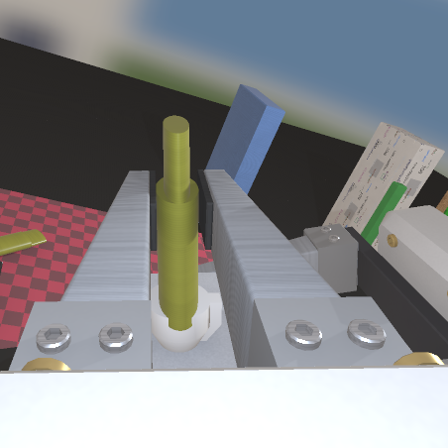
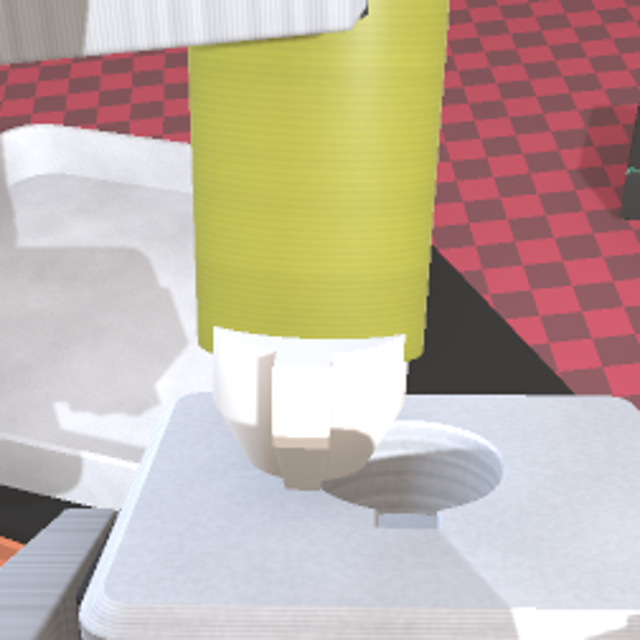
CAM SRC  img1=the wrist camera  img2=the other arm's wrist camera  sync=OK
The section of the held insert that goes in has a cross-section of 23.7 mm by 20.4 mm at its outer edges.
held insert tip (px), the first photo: [178, 337]
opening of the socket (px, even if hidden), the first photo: [179, 317]
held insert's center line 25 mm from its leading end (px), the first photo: [177, 272]
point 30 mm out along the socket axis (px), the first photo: [179, 243]
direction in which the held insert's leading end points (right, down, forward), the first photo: [0.03, 0.94, 0.34]
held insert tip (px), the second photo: [307, 452]
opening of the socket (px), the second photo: [406, 462]
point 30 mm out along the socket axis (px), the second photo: [414, 179]
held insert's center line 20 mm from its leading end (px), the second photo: [311, 272]
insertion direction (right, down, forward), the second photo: [0.00, 0.85, 0.52]
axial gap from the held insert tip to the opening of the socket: 0.7 mm
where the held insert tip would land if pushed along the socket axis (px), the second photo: [308, 458]
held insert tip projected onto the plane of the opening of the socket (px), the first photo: [178, 339]

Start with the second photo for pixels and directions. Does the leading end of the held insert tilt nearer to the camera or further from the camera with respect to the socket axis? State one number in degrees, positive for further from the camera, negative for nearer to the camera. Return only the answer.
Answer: -0.8

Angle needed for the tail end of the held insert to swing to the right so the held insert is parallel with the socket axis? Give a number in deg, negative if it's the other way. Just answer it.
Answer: -2.2

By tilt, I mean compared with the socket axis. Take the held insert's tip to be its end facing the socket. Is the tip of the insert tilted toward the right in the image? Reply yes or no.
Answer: no

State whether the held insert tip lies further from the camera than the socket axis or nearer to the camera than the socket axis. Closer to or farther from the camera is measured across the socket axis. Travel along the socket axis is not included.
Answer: further

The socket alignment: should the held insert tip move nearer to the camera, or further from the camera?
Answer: nearer

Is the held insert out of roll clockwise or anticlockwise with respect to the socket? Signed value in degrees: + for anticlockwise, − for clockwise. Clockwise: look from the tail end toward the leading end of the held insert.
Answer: 0.0
